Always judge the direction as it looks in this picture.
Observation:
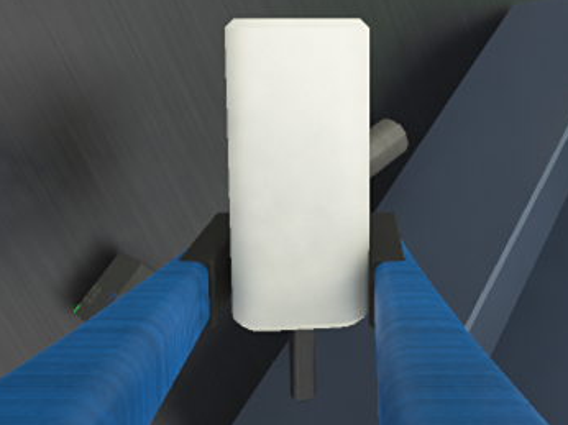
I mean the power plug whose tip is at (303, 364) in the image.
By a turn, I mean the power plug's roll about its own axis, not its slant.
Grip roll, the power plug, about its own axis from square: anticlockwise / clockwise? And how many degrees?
anticlockwise, 6°
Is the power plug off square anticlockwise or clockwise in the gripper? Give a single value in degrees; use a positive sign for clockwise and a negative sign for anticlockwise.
-6
